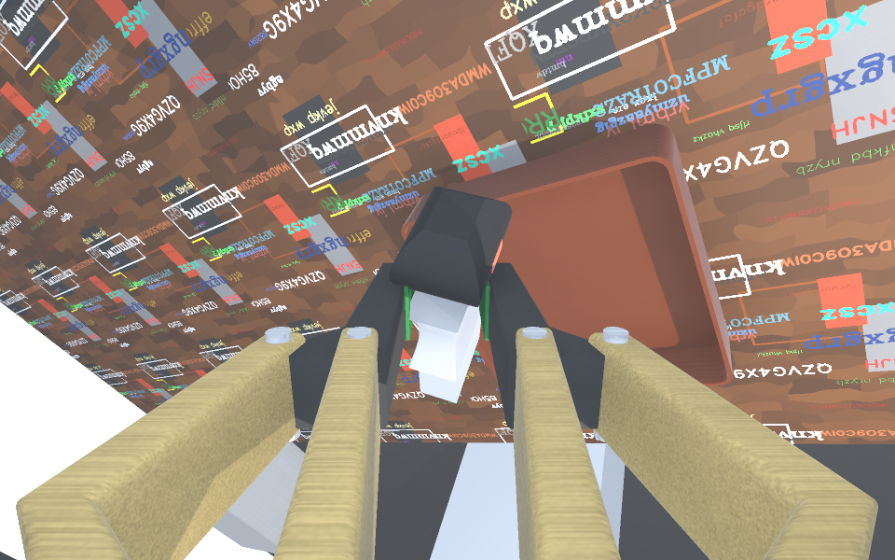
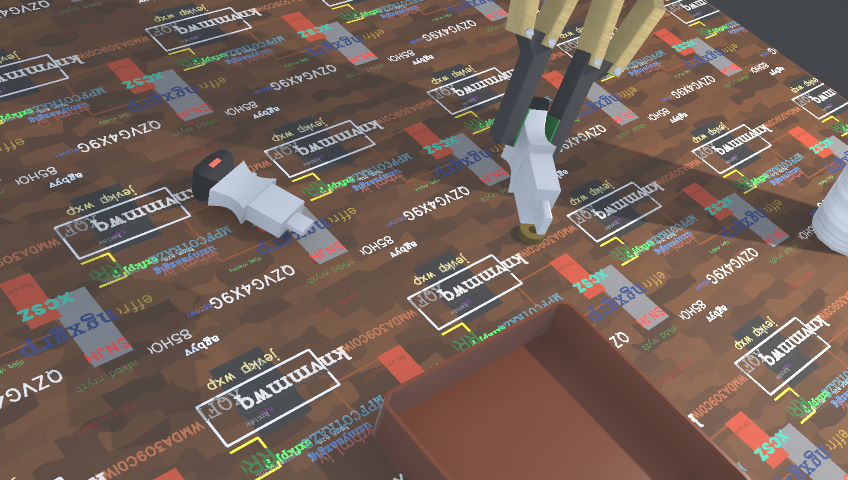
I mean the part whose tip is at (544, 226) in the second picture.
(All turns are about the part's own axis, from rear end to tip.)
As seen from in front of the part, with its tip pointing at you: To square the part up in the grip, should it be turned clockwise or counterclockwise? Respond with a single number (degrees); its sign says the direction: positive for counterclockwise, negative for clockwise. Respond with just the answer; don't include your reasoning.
-19

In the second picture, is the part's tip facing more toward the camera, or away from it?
toward

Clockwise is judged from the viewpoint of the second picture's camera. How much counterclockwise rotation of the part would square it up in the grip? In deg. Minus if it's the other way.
-19
